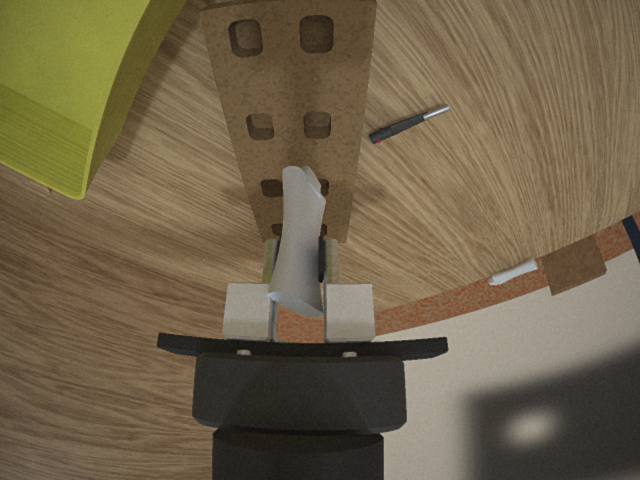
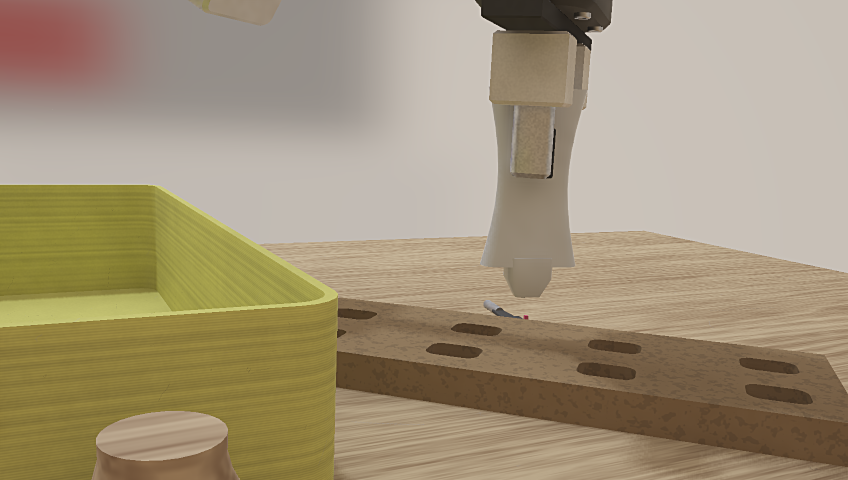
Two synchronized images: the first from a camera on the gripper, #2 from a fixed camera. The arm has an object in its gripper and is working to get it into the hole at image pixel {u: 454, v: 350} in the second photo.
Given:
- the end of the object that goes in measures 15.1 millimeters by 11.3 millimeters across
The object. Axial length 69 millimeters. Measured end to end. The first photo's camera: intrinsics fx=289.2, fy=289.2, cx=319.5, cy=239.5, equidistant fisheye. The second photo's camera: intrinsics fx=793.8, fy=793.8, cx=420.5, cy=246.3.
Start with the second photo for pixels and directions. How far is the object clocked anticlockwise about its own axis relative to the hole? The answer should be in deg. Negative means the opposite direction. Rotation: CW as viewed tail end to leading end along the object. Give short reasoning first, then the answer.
Across its leading end, its midline runs from (513, 295) to (538, 295)
Matched to the hole, that would run from (513, 293) to (538, 296)
So it's rolled about 27° anticlockwise
=> 27
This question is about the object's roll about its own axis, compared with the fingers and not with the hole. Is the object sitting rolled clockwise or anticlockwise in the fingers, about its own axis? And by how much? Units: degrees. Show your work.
Across its leading end, its midline runs from (513, 295) to (538, 295)
Square in the fingers, that would run from (513, 293) to (538, 296)
So it's rolled about 27° anticlockwise
=> 27 deg anticlockwise
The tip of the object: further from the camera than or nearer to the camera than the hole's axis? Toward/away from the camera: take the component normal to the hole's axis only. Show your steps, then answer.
The second photo: leading end at (526, 295), hole at (454, 350)
The first photo: leading end at (306, 172), hole at (260, 127)
Let g be the gap along the axis, d the offset away from the second photo's camera, and s the offset to the right in the second photo
s ≈ 22.5 mm
In the second photo it looks 19.8 mm out along the axis: 0.96 g + 0.28 d - 0.01 s = 19.8
In the first photo it looks 27.6 mm across the axis (right is positive): 0.85 d + 0.52 s = 27.6
Solving: g = 15.4 mm, d = 18.7 mm
=> further
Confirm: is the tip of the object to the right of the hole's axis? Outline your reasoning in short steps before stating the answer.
Leading end at (526, 295), hole at (454, 350)
Gap along the axis ≈ 15.4 mm
Pushed straight in, it lands at (523, 339)
Its miss has a component of 68.1 px to the right
Scale that way ≈ 3.03 px/mm
Offset = 68.1 / 3.03 = 22.5 mm
=> yes
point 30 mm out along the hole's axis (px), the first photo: (250, 169)
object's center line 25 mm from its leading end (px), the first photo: (303, 212)
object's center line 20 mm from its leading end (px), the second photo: (529, 237)
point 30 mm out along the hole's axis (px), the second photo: (458, 258)
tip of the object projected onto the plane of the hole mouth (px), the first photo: (307, 151)
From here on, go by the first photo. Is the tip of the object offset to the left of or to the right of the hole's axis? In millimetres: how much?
26.0 mm right
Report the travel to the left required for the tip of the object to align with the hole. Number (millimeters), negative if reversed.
26.0
